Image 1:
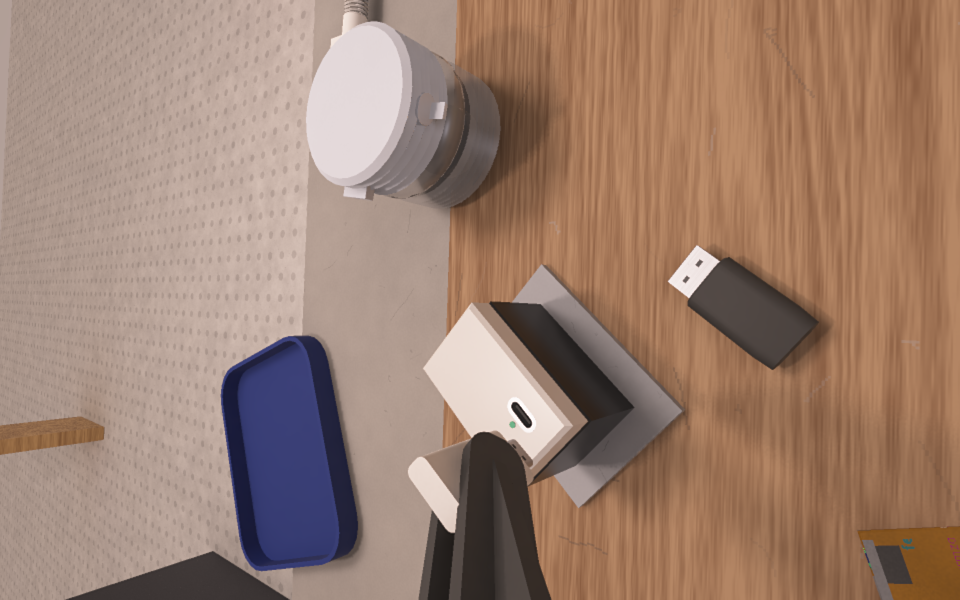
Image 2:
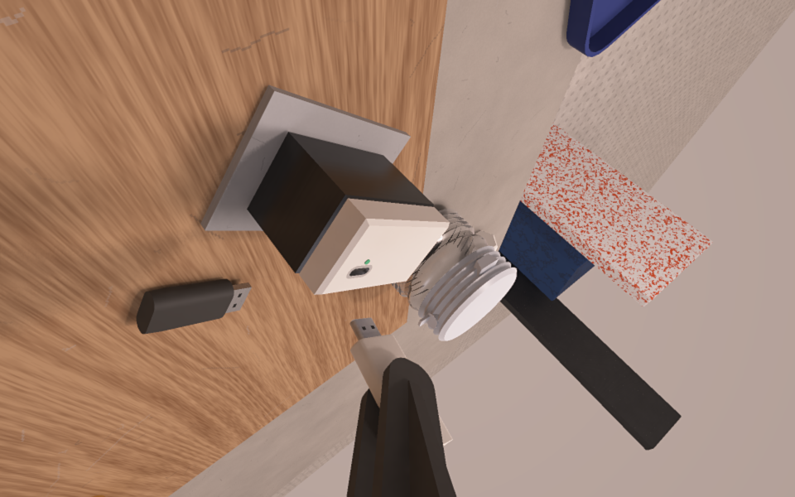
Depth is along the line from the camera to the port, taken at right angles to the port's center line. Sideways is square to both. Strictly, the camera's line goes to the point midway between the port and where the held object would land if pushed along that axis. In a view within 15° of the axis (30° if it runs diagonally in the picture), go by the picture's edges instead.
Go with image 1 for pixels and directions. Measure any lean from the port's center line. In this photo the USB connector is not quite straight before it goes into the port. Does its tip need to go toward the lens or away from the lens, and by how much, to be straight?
Toward the lens, 9°

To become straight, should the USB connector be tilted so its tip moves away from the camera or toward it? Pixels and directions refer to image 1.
It should be tilted so its tip moves toward the camera.

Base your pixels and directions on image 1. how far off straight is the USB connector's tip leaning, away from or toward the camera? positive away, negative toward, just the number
+9°

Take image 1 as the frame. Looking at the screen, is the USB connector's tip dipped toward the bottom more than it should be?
No

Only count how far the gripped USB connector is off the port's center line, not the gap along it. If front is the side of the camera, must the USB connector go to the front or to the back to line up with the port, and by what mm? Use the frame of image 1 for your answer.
To the back, 8 mm.

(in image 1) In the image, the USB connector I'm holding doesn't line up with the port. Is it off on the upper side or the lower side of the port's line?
lower

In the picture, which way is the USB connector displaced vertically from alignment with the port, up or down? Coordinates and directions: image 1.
Down
